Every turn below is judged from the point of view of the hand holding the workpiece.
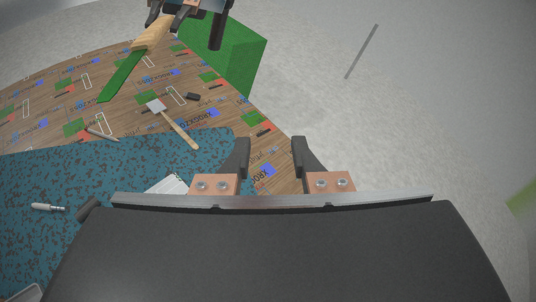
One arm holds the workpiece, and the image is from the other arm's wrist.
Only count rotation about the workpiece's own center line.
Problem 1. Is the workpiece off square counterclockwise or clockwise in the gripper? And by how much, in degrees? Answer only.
clockwise, 19°
